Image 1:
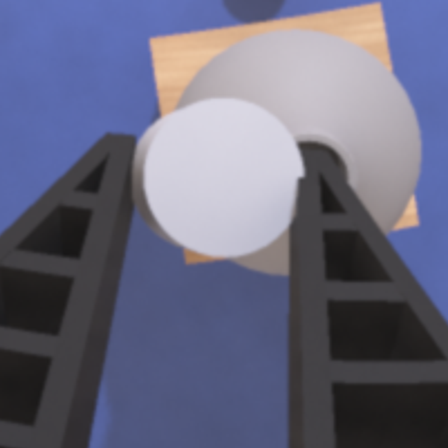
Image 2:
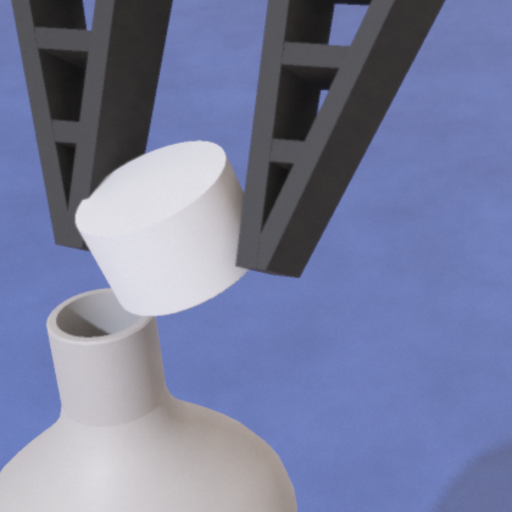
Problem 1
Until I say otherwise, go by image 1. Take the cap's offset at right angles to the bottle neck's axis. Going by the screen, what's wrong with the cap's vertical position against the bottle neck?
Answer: It's high

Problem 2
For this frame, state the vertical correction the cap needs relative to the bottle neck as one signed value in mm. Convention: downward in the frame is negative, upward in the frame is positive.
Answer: -2 mm

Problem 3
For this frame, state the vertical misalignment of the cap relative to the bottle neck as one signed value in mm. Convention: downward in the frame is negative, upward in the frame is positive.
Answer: +2 mm

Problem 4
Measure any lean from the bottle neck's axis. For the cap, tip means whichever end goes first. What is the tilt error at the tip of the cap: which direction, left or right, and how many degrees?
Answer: Left, 15°

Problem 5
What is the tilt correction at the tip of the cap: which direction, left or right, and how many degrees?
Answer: Right, 15°

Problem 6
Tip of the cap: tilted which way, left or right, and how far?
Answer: 15° to the left

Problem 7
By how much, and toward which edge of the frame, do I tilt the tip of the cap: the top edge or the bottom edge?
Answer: 8° toward the top edge

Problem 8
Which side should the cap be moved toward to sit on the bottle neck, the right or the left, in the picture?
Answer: right
